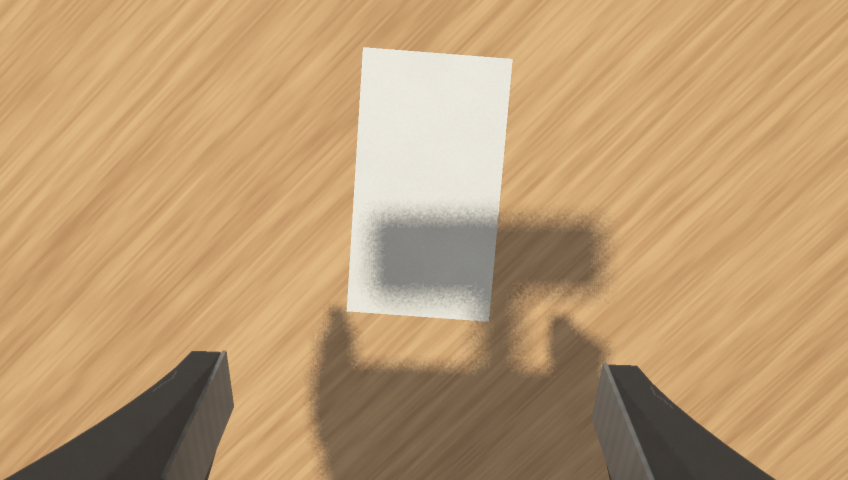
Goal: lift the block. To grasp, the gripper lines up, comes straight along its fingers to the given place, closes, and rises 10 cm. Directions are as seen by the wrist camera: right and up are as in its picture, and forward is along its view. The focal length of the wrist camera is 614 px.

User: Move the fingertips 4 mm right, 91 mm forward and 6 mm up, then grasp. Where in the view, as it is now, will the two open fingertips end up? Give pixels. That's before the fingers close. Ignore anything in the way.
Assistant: (331, 298) and (531, 304)

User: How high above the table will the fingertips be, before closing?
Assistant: 8 mm

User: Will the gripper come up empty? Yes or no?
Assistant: No

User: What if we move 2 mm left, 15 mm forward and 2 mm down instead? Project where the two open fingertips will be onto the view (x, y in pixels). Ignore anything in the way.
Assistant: (243, 371) and (565, 382)

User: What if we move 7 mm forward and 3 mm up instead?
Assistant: (242, 353) and (586, 365)

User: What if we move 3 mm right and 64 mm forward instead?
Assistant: (313, 327) and (544, 335)

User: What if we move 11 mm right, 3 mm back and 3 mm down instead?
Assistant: (286, 397) and (660, 409)

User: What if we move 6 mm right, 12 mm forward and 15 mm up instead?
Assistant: (279, 291) and (609, 302)

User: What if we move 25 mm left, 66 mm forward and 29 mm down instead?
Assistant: (216, 426) and (445, 433)

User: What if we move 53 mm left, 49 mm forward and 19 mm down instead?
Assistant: (85, 408) and (340, 416)
